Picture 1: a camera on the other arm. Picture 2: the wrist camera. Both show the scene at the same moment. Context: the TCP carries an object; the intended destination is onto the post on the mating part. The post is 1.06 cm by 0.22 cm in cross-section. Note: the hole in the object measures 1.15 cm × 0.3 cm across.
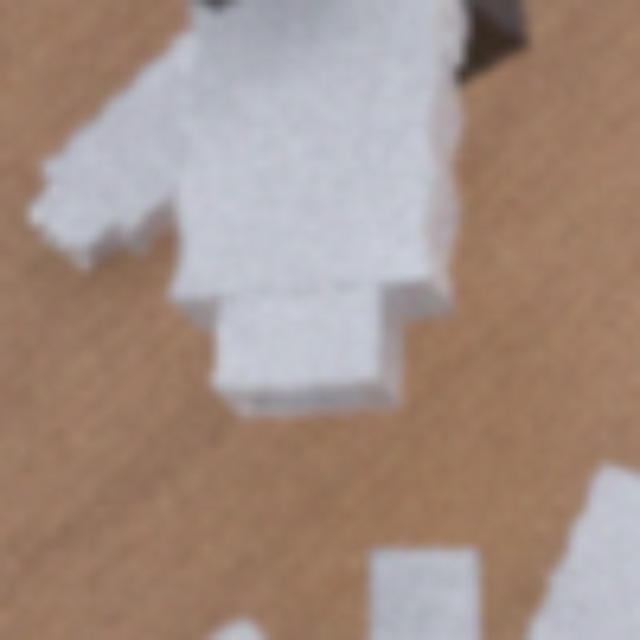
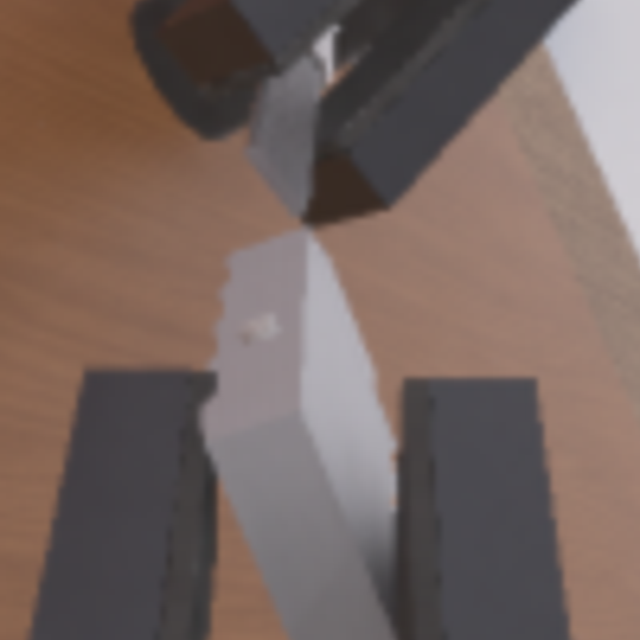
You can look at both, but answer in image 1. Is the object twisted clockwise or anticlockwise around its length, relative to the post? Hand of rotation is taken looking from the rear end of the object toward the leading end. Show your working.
Across its leading end, its midline runs from (228, 405) to (389, 395)
Matched to the post, that would run from (223, 397) to (393, 403)
So it's rolled about 15° clockwise
Answer: Clockwise
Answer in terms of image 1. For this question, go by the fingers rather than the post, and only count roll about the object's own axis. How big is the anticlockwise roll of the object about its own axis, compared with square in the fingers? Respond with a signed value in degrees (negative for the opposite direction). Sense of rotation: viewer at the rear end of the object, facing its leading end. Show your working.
Across its leading end, its midline runs from (228, 405) to (389, 395)
Square in the fingers, that would run from (245, 415) to (374, 384)
So it's rolled about 22° anticlockwise
Answer: +22
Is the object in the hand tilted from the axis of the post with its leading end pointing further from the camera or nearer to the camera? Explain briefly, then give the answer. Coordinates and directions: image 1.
Leading end at (308, 400)
30 mm back along its center line: (322, 125)
If it were straight, that would be at (313, 132)
The difference has a component of 7.4 px nearer to the camera
At about 4.95 px/mm, that's 7.4 / 4.95 = 1.5 mm
Its rear end leans asin(1.5 / 30) = 3° that way, so its leading end points further from the camera
Answer: Further
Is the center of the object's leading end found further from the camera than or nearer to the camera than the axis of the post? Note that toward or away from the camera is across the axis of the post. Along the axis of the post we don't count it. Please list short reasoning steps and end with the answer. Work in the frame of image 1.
Image 1: leading end at (308, 400), post at (425, 553)
Image 2: leading end at (313, 320), post at (276, 181)
Let g be the gap along the axis, d the offset away from image 1's camera, and s the offset to the right in image 1
s ≈ -11.7 mm
In image 1 it looks 15.4 mm out along the axis: 0.95 g - 0.32 d - 0.01 s = 15.4
In image 2 it looks 15.2 mm out along the axis: 0.34 g + 0.68 d - 0.65 s = 15.2
Solving: g = 17.0 mm, d = 2.7 mm
Answer: Further
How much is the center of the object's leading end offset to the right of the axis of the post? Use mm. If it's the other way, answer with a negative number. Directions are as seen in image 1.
-11.7
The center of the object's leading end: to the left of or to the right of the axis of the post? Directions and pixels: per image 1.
Left
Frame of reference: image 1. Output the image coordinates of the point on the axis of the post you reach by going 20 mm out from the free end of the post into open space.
(425, 363)
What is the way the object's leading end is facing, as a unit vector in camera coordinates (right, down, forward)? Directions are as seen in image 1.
[-0.04, 0.97, -0.22]
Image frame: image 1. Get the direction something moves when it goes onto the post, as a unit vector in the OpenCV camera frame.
[0.00, 0.96, -0.27]
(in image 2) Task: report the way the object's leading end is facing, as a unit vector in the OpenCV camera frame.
[0.02, -0.32, 0.95]
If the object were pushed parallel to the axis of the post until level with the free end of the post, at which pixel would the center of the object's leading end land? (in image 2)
(318, 265)
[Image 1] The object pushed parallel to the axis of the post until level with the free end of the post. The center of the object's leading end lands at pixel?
(305, 561)
